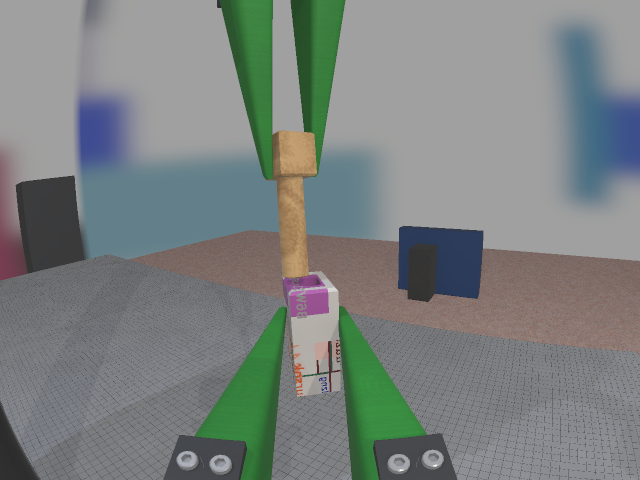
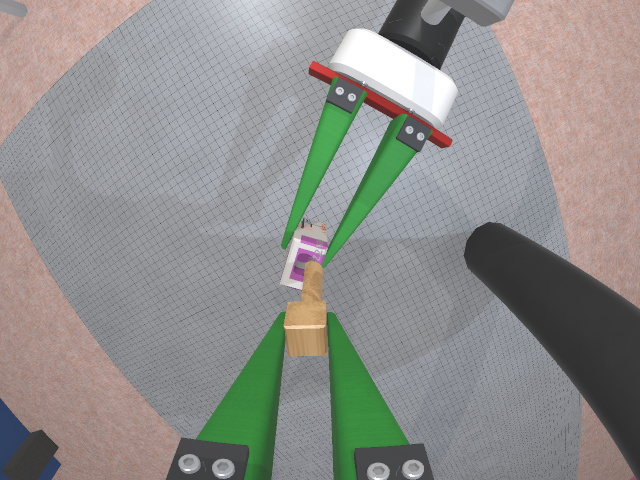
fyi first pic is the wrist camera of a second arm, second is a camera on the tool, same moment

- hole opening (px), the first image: (309, 281)
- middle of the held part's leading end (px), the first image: (296, 275)
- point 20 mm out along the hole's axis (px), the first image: (307, 239)
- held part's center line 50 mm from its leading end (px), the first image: (289, 168)
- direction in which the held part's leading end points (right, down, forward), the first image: [0.06, 1.00, 0.05]
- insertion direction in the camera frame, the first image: [0.05, 0.99, 0.16]
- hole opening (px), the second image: (303, 264)
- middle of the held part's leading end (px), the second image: (312, 270)
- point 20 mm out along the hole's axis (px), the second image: (302, 278)
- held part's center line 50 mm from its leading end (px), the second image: (307, 321)
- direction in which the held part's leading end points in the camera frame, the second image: [0.05, -0.40, 0.92]
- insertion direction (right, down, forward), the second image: [0.01, -0.31, 0.95]
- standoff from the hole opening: 3 mm
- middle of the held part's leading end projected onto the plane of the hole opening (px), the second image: (312, 268)
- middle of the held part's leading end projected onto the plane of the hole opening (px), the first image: (296, 282)

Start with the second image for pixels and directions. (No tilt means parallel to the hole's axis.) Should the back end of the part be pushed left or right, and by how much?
Right, 2°

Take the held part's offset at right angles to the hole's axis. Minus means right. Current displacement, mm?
-6 mm

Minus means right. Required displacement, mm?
6 mm

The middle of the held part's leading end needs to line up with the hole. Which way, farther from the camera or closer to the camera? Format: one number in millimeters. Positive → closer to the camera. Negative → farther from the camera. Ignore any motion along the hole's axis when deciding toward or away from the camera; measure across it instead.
+2

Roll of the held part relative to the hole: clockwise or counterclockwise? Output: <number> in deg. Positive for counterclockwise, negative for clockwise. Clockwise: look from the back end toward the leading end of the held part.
+21

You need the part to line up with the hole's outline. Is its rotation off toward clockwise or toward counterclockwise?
It's off toward counterclockwise.

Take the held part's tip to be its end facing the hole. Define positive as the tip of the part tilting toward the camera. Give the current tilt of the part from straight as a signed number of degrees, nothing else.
6

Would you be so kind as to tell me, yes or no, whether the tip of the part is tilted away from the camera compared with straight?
No

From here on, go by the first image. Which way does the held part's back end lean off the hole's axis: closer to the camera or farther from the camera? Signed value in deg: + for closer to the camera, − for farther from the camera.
-6

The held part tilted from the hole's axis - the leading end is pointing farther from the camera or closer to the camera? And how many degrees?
closer, 6°
